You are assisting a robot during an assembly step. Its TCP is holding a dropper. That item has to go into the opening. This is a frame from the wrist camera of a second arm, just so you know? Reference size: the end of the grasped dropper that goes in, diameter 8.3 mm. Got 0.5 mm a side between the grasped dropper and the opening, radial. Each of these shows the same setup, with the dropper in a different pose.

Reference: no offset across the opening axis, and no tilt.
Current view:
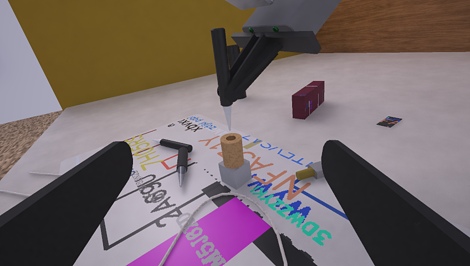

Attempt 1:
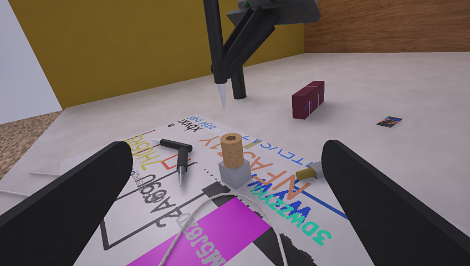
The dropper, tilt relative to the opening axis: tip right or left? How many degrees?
0 degrees

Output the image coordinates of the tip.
(224, 110)

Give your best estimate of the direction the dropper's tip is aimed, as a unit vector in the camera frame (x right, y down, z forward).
[0.09, 0.89, 0.45]

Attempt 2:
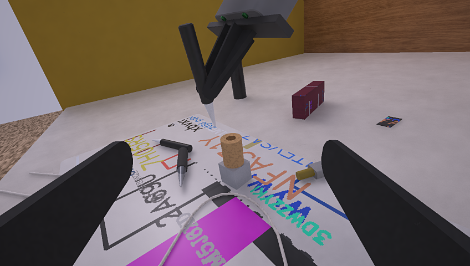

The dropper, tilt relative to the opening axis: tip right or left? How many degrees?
Right, 6 degrees

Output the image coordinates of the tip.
(215, 126)

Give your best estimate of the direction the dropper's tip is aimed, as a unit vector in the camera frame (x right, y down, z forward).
[0.19, 0.82, 0.55]

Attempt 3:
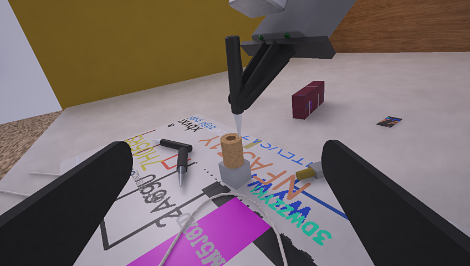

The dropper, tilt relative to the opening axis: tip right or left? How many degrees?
Left, 1 degree

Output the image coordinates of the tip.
(239, 137)

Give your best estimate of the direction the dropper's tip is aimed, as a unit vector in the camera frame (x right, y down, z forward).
[0.07, 0.87, 0.49]

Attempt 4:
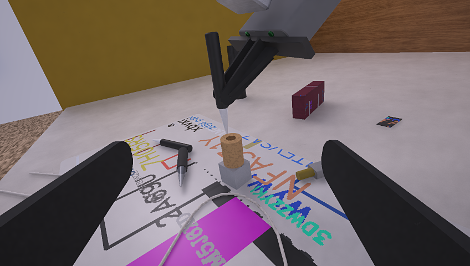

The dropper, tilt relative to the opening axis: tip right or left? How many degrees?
Right, 1 degree

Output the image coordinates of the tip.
(226, 133)

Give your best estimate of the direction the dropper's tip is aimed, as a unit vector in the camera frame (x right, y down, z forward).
[0.12, 0.92, 0.37]

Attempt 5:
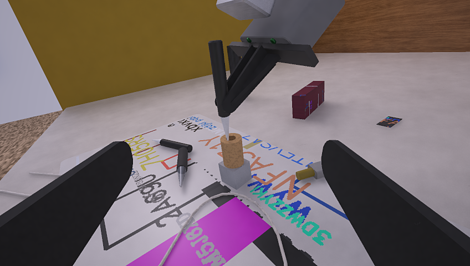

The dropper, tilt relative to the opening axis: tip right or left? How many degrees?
0 degrees

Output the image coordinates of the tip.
(227, 140)

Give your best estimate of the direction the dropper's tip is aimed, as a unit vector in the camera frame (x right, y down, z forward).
[0.09, 0.89, 0.45]

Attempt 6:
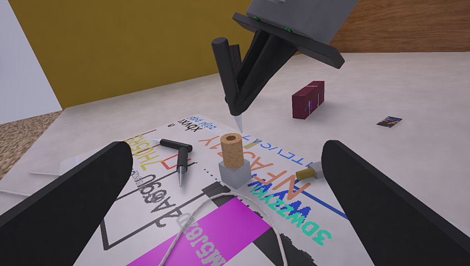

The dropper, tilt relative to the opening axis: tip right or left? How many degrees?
Right, 6 degrees

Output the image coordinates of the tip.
(241, 132)

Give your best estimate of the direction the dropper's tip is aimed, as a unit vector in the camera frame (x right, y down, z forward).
[0.18, 0.68, 0.71]

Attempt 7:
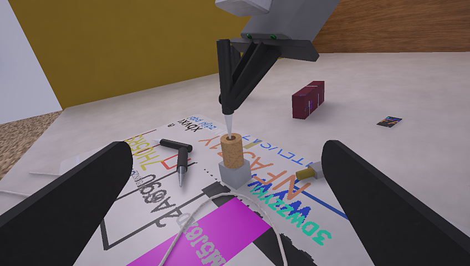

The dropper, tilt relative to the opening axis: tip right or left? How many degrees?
Left, 3 degrees

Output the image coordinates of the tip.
(230, 138)

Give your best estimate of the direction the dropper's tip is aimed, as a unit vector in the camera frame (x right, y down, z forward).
[0.05, 0.91, 0.40]
